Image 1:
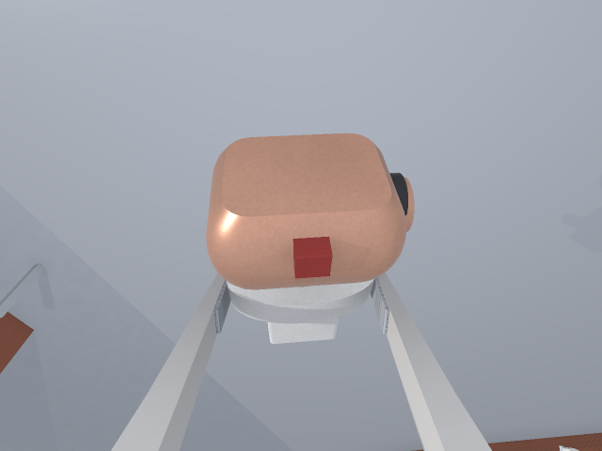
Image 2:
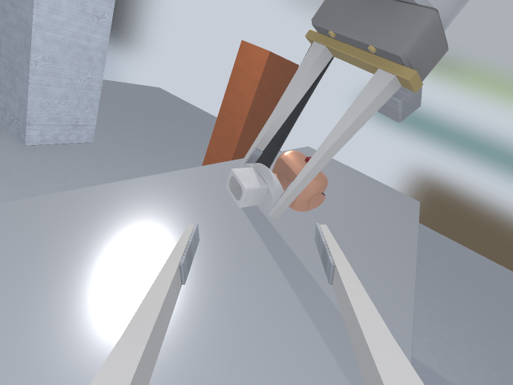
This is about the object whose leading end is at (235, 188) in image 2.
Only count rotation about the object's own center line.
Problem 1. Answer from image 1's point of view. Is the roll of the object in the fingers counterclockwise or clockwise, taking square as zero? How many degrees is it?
5 deg counterclockwise
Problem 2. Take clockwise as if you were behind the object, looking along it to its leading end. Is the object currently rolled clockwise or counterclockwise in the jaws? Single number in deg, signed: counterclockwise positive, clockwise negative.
+5
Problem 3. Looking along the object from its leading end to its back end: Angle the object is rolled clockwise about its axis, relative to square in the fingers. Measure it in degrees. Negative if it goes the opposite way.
+5
